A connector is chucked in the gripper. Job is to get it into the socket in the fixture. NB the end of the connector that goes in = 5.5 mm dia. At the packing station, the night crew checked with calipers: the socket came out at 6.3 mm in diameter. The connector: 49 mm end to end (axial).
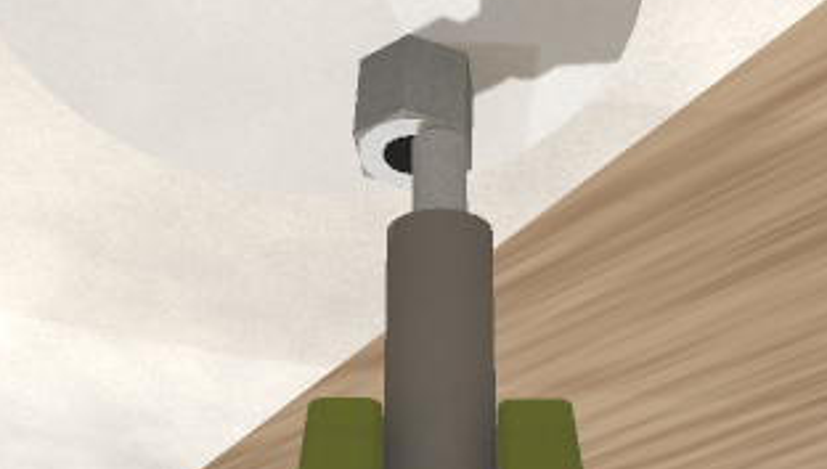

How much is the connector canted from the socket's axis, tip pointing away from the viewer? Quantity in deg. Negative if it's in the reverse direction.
-11

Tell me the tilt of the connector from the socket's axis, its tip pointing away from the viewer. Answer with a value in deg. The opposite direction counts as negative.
-11

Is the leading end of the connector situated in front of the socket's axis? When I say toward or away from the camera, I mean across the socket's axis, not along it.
yes

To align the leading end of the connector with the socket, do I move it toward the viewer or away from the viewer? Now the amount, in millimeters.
away, 4.0 mm

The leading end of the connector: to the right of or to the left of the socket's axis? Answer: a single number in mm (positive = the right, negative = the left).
2.6

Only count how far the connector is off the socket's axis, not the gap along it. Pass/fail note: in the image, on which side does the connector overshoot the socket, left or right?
Right
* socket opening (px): [412, 155]
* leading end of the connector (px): [439, 134]
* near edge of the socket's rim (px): [413, 135]
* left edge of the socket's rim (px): [382, 153]
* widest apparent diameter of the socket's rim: 60 px
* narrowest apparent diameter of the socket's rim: 39 px
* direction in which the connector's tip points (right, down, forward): [0.01, -0.91, 0.40]
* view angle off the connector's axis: 60 deg
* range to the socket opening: 13.9 cm
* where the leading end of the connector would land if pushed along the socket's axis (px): [439, 130]
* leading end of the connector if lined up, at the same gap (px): [412, 159]
